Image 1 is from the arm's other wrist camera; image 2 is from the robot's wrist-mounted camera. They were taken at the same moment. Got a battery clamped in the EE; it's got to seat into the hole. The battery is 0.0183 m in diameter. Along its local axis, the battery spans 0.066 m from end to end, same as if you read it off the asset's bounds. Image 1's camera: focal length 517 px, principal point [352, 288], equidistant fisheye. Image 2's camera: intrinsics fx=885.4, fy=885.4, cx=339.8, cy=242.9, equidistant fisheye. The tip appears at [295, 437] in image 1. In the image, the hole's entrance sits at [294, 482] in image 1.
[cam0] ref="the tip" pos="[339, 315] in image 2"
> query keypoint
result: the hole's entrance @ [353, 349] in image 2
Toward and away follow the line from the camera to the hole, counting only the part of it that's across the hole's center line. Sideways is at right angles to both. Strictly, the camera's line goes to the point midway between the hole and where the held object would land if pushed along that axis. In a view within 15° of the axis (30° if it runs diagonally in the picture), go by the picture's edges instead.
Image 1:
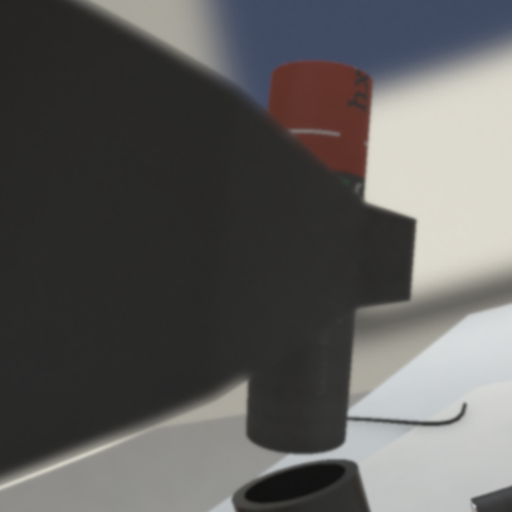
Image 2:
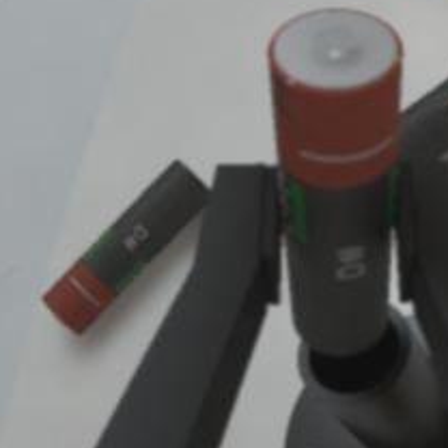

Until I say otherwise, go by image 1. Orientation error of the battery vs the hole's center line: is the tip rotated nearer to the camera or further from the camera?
Further
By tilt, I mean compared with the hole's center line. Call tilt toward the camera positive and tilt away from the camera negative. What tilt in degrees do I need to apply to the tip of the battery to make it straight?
+10°
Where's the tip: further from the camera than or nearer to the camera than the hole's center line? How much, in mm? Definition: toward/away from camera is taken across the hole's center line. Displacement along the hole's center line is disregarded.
Further, 2.7 mm
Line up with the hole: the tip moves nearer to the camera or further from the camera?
Nearer
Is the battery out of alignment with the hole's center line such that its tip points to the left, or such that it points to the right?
Left
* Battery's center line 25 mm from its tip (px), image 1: [304, 300]
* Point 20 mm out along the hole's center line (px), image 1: [264, 376]
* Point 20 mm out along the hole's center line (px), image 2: [315, 302]
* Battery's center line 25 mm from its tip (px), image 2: [338, 233]
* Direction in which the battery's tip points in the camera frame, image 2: [0.01, 0.62, 0.79]
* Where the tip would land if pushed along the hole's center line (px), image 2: [352, 332]
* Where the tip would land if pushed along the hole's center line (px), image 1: [306, 474]
